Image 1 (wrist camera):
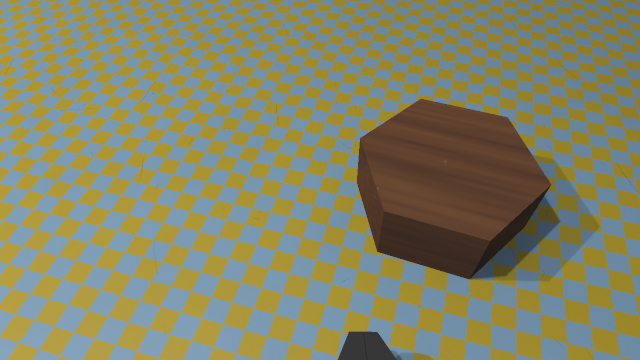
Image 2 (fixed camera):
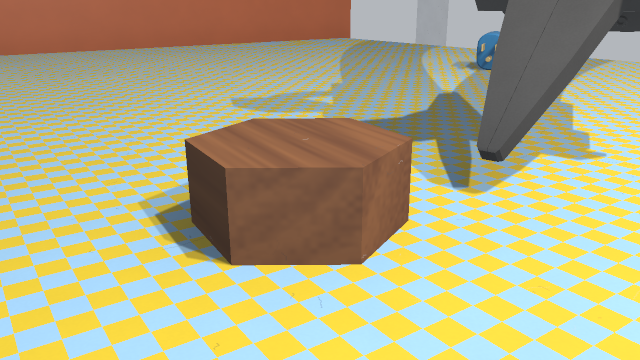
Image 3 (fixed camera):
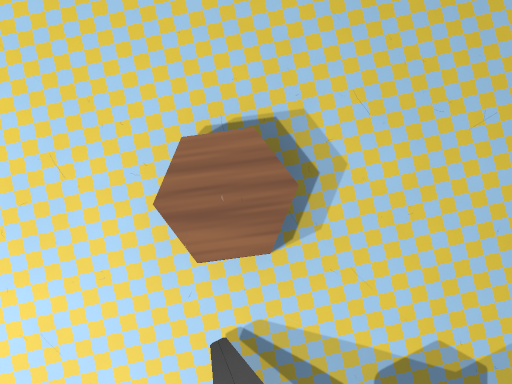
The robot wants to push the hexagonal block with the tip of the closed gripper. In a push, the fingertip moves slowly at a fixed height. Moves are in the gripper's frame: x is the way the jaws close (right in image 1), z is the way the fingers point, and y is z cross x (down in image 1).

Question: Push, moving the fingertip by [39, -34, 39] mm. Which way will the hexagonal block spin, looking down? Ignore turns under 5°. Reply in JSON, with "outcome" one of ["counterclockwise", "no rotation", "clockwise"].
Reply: {"outcome": "counterclockwise"}

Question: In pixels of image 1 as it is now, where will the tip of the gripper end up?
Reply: [458, 202]

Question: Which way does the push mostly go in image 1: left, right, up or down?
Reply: up
